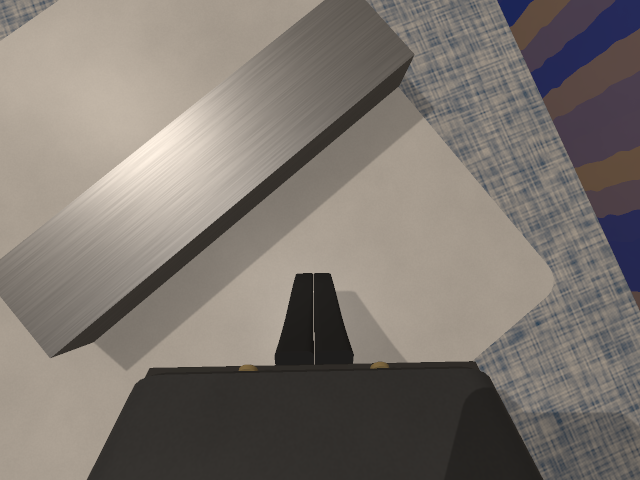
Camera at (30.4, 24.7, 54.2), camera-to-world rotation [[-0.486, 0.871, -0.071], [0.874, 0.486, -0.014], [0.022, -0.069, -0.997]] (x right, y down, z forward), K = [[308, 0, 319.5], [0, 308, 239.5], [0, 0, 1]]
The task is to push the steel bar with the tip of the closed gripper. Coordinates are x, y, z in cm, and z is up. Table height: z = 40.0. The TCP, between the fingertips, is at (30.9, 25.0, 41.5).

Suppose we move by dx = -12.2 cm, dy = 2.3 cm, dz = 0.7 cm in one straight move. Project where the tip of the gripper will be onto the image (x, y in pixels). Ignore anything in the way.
(506, 44)

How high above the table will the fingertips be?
2.2 cm

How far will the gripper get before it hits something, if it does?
All the way

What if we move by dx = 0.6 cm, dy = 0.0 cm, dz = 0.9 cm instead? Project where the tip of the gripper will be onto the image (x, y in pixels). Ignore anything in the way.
(306, 290)

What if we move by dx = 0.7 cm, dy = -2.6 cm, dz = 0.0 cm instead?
(248, 260)

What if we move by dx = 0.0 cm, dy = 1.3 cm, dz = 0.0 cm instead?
(340, 291)
